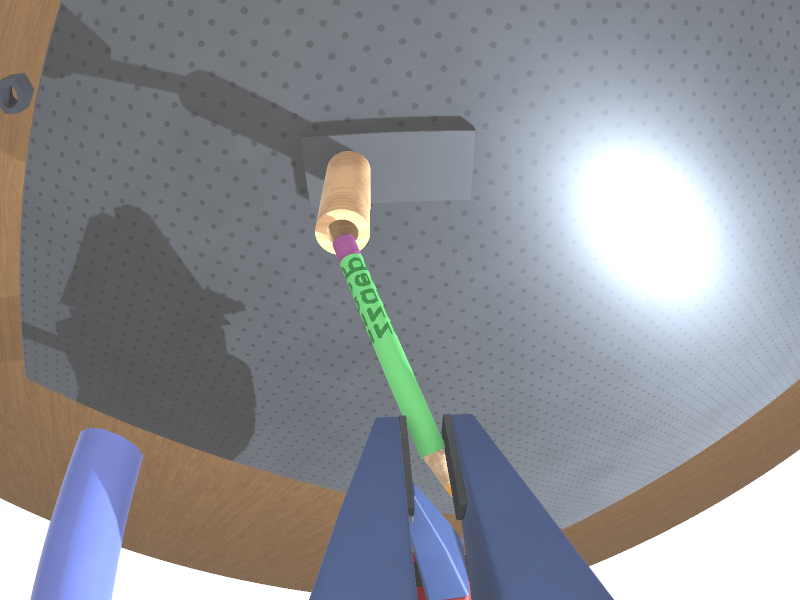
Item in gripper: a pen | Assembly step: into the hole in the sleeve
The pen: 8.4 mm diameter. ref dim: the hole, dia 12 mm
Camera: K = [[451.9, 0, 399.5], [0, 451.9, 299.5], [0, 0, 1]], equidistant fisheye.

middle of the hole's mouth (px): [342, 233]
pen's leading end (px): [342, 239]
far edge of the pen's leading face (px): [340, 244]
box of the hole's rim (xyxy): [326, 219, 358, 246]
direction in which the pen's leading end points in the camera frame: [-0.38, -0.84, 0.39]
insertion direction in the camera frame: [-0.05, -0.67, 0.74]
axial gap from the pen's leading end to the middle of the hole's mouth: 0.5 cm
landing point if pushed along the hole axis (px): [343, 232]
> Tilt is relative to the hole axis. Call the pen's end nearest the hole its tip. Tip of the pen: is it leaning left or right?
Left.
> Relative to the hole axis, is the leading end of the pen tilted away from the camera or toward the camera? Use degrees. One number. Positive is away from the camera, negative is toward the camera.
-20
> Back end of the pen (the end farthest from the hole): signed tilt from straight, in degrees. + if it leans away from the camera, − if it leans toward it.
20°
